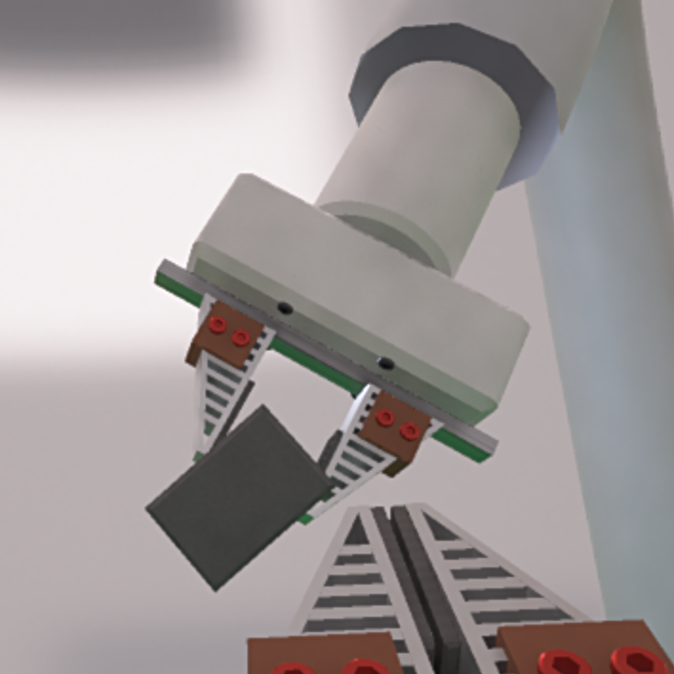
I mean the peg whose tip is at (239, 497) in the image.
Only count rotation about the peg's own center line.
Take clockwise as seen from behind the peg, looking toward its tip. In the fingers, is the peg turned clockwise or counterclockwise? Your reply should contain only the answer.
Counterclockwise

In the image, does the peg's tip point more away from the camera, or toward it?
Toward

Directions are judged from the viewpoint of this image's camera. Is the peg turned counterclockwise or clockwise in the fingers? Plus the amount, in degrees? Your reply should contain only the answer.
Clockwise, 19.1°
